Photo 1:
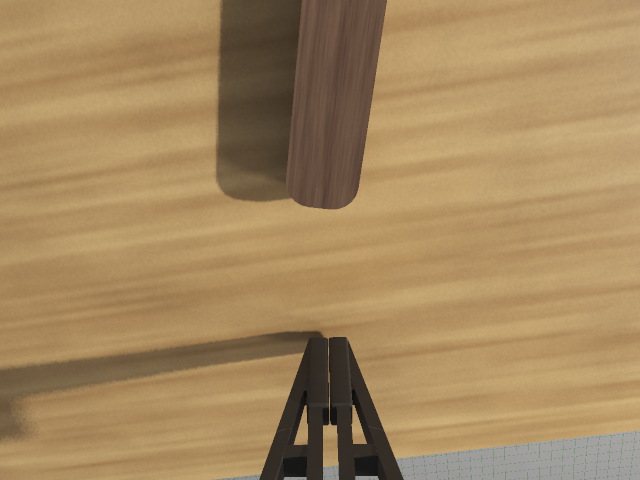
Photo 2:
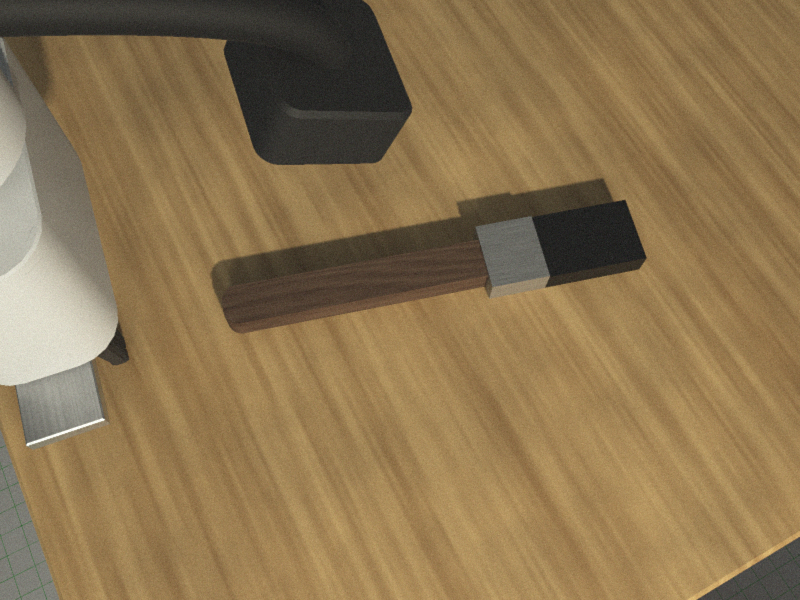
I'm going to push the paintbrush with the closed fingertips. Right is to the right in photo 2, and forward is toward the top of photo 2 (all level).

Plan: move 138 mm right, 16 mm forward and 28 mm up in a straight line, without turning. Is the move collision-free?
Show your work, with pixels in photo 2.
Path of the gripper's tip: (118, 351) to (442, 292)
Height above the table: 5 mm to 33 mm
Nothing is in the way.
Answer: Yes
